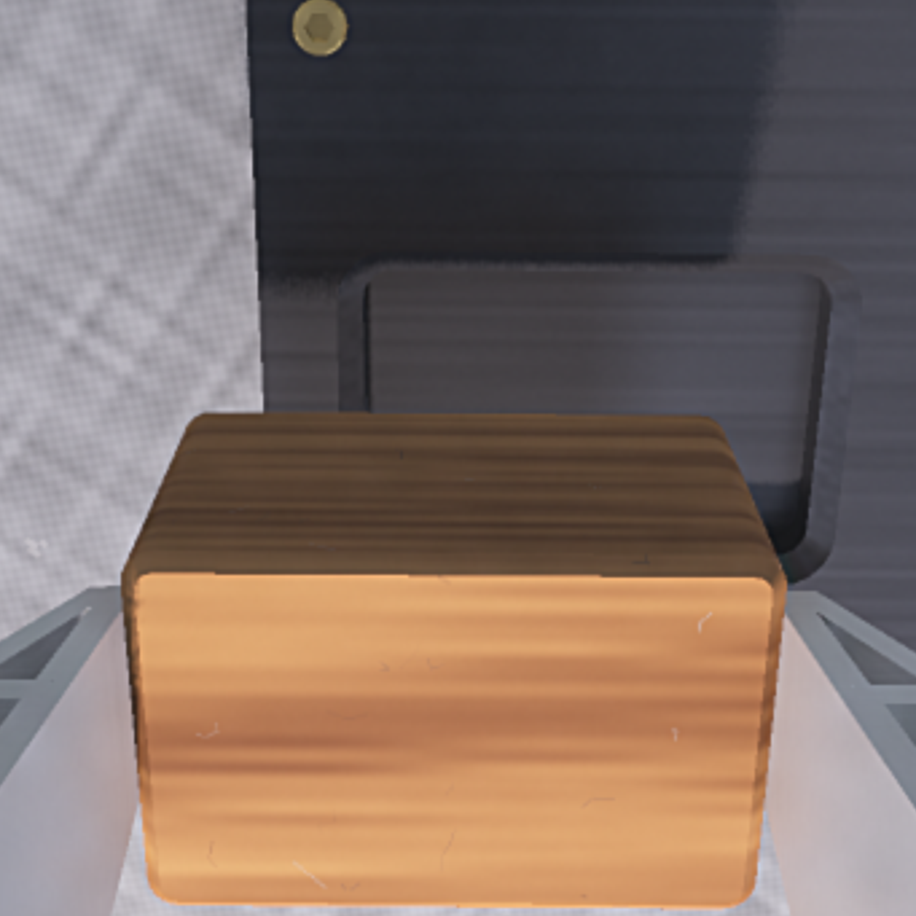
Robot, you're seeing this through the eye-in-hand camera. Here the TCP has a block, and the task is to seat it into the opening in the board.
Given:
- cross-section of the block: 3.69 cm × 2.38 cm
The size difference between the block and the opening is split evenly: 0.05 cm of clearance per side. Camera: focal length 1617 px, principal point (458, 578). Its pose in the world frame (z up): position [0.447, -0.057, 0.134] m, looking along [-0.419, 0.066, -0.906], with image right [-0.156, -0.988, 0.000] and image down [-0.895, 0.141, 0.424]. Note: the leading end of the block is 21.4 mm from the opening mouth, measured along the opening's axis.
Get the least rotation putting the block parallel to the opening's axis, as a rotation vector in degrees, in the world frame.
[0, 0, 0]
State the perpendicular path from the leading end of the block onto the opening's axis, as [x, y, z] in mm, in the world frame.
[1.2, -11.8, 0.0]
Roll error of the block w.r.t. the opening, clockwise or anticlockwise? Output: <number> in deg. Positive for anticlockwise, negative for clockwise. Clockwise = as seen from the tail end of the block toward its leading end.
0
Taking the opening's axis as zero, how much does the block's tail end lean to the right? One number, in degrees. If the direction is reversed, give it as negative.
0
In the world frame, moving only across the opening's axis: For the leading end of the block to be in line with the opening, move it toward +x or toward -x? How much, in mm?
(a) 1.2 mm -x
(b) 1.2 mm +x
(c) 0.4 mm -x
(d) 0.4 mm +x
b
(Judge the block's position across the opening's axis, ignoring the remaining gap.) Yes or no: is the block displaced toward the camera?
No
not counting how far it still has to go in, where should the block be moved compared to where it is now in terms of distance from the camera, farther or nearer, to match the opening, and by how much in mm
nearer, 1.6 mm
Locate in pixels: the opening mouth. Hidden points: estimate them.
(593, 426)
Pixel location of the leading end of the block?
(454, 567)
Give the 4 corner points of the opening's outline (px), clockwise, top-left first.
(361, 275), (840, 279), (808, 564), (365, 561)
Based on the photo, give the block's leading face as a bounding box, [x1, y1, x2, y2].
[198, 420, 711, 702]
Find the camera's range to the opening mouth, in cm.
13.4 cm
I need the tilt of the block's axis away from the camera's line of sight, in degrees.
25 degrees
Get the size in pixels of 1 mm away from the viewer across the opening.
11.4
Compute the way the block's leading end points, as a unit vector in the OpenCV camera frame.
[0.00, -0.43, 0.90]
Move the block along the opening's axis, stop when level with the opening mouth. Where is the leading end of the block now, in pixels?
(454, 459)
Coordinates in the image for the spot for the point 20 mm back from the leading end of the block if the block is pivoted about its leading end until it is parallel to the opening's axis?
(453, 706)
